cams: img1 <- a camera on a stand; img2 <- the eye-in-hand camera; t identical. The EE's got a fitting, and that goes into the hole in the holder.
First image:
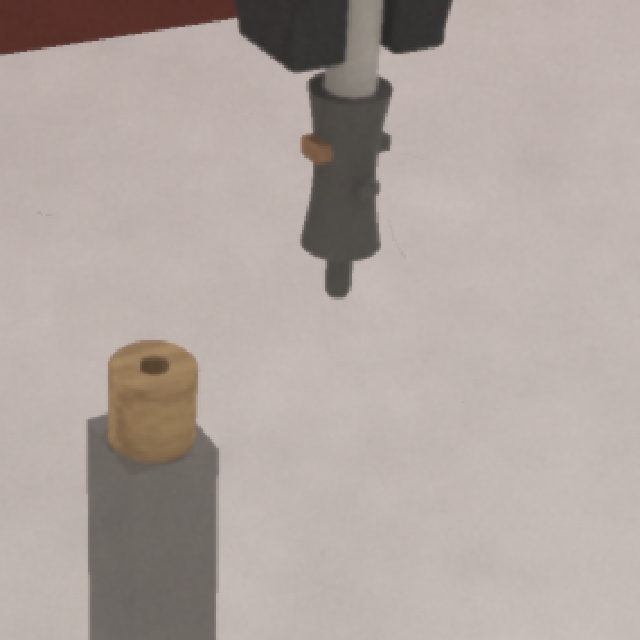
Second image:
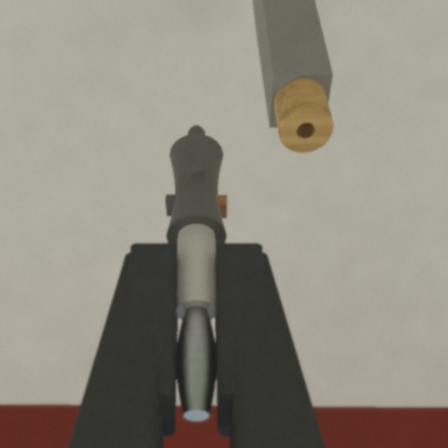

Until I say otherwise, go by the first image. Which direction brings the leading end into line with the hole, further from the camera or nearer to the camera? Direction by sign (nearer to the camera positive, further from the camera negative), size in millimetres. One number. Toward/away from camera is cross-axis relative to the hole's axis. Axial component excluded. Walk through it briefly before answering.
The first image: leading end at (337, 293), hole at (153, 365)
The second image: leading end at (196, 130), hole at (306, 131)
Let g be the gap along the axis, d the offset away from the first image's camera, and s the offset to the right in the first image
s ≈ 24.5 mm
In the first image it looks 10.7 mm out along the axis: 0.8 g + 0.6 d - 0.04 s = 10.7
In the second image it looks -21.9 mm across the axis (right is positive): -0.75 d - 0.66 s = -21.9
Solving: g = 8.9 mm, d = 7.6 mm
Final answer: +7.6
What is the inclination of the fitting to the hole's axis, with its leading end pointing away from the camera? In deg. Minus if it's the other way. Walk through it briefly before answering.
If it were straight, the fitting would be seen about 56° from end-on
It's seen about 60° from end-on
Its rear end leans 60 - 56 = 4° further from the camera, so its leading end points nearer to the camera
Final answer: -4
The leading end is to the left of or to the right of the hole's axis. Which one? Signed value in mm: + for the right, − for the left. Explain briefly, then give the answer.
Leading end at (337, 293), hole at (153, 365)
Gap along the axis ≈ 8.9 mm
Pushed straight in, it lands at (330, 345)
Its miss has a component of 175.4 px to the right
Scale that way ≈ 7.17 px/mm
Offset = 175.4 / 7.17 = 24.5 mm
Final answer: +24.5
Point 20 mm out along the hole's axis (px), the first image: (156, 240)
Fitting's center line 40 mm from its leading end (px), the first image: (355, 7)
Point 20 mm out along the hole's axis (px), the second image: (318, 186)
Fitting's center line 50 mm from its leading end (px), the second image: (196, 330)
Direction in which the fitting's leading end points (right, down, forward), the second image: [0.00, -0.80, 0.60]
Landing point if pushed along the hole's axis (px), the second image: (196, 107)
